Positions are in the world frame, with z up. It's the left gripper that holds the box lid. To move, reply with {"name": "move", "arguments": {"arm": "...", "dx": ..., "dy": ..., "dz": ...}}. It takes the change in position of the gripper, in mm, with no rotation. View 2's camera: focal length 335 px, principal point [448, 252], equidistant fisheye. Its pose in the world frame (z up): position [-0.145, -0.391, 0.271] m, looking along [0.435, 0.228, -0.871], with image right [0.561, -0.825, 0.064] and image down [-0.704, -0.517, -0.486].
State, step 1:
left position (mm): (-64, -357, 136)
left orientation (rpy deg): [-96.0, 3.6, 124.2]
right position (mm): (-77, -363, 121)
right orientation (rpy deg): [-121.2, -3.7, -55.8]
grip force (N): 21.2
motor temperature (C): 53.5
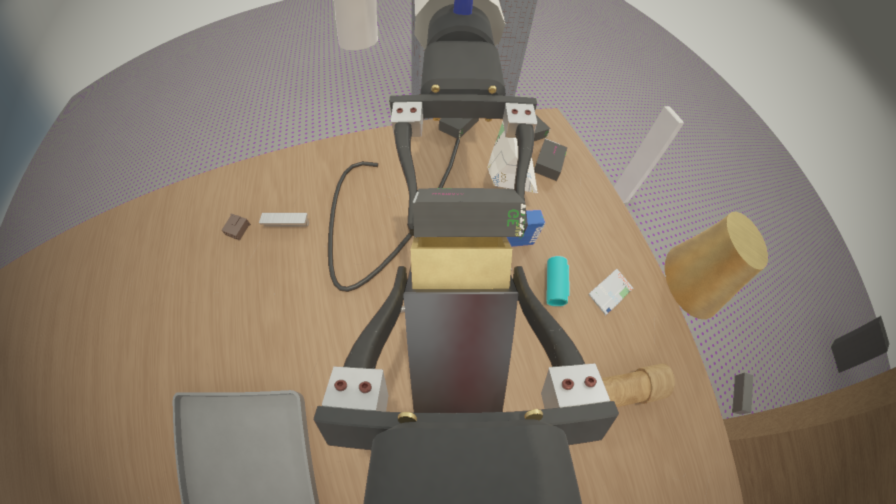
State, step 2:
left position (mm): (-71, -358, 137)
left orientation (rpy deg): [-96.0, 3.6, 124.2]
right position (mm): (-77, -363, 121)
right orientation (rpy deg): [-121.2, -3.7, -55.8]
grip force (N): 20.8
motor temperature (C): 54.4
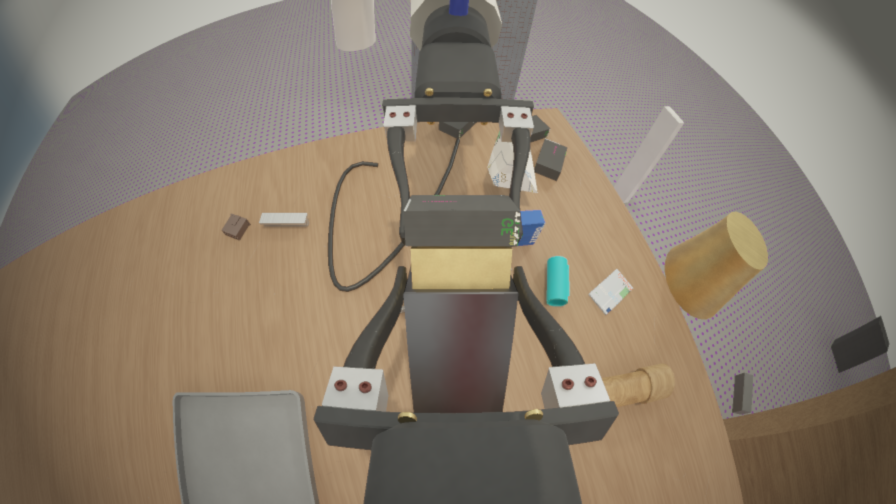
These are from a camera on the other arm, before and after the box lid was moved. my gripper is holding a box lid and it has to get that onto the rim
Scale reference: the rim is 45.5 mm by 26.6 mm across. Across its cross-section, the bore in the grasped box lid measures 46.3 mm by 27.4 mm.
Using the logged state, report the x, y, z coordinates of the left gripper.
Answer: (-71, -358, 137)
